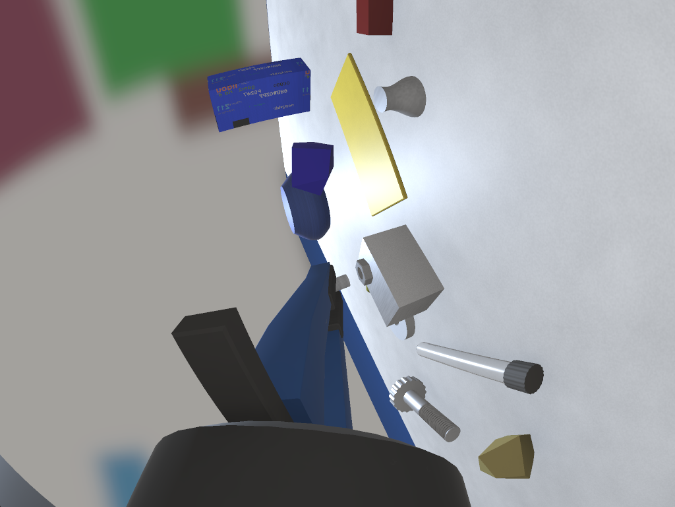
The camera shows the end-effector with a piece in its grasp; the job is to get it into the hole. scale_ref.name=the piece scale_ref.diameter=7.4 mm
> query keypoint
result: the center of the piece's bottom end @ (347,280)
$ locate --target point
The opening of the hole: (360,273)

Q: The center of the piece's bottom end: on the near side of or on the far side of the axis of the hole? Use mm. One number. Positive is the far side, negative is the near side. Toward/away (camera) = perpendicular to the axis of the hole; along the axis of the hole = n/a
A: -3
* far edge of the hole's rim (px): (358,273)
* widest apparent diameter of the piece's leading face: 13 px
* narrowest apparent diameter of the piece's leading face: 3 px
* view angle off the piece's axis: 76°
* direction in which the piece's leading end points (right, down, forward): [0.92, -0.33, 0.24]
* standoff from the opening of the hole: 9 mm
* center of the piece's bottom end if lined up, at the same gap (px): (345,278)
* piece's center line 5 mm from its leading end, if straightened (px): (339,283)
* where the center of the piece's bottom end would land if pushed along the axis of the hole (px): (362,275)
